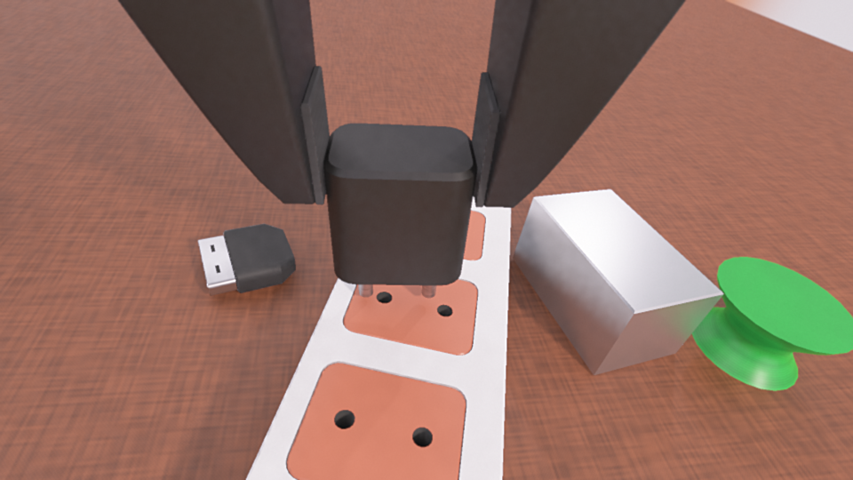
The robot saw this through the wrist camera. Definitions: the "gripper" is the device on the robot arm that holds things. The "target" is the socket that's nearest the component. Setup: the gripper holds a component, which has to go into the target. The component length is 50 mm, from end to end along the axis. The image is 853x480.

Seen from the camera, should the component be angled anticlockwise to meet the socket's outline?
No

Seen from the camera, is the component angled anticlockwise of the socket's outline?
Yes

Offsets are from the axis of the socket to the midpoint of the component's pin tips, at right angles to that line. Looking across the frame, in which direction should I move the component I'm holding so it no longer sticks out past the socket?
To the right.

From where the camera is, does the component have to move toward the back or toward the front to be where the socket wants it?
front

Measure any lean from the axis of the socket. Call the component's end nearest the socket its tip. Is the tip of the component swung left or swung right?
It's swung right.

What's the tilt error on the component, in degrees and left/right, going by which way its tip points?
4° right

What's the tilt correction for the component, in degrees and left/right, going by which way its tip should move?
4° left
